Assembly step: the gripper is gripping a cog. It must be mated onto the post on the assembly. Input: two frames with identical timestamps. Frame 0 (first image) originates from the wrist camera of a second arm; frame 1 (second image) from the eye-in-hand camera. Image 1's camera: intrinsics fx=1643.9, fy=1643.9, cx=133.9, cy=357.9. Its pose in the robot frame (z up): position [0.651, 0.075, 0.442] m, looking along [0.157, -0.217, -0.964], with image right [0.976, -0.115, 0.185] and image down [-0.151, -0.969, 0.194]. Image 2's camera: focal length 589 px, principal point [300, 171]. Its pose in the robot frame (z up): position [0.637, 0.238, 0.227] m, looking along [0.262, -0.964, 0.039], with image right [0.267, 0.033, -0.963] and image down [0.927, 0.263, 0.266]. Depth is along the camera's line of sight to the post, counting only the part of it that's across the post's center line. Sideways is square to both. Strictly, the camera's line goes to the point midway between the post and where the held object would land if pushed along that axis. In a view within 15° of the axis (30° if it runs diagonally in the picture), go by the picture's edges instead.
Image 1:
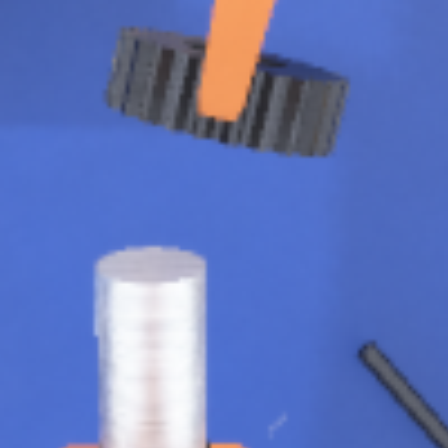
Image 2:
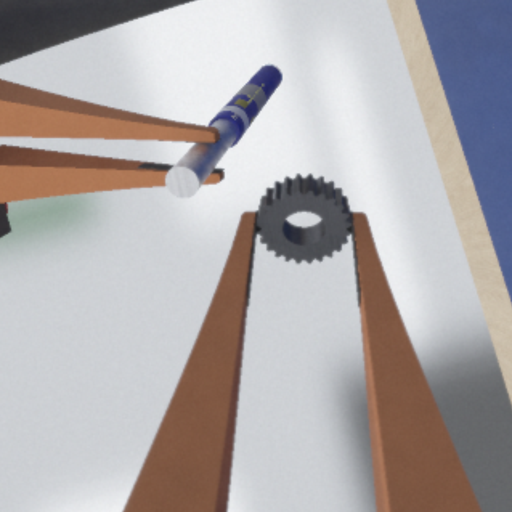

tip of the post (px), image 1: [150, 265]
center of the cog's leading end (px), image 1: [218, 126]
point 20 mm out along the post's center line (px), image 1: [148, 77]
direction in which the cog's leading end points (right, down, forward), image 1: [-0.21, 0.94, 0.28]
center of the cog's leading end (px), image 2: [304, 210]
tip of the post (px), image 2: [182, 182]
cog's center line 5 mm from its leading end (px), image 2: [304, 220]
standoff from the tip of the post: 4.1 mm
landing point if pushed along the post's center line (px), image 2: [305, 205]
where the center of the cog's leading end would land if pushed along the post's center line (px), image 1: [218, 157]
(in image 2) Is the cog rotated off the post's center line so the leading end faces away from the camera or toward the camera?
toward
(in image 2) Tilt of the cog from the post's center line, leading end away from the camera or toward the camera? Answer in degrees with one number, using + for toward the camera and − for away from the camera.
8
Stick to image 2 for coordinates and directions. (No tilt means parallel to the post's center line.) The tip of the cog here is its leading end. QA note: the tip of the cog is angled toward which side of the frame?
Left
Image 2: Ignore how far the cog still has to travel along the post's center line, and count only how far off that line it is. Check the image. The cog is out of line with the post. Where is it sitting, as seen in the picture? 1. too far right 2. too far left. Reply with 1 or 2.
1
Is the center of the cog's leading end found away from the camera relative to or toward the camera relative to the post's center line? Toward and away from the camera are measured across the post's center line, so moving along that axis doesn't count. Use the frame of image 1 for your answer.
away
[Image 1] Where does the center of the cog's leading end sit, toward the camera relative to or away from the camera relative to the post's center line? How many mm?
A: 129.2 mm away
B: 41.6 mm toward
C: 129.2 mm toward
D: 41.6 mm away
D
